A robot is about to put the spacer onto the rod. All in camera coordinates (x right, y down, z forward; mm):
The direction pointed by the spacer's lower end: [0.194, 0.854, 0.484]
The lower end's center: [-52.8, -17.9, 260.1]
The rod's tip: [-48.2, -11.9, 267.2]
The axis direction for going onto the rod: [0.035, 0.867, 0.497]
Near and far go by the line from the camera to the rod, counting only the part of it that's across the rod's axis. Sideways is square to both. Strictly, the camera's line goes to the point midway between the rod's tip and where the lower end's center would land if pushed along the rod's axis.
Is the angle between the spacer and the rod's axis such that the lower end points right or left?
right
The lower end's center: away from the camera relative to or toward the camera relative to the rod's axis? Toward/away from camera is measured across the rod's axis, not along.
toward
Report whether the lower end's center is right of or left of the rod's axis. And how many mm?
4.9 mm left
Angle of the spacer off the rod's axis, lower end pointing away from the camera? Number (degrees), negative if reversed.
-2.4
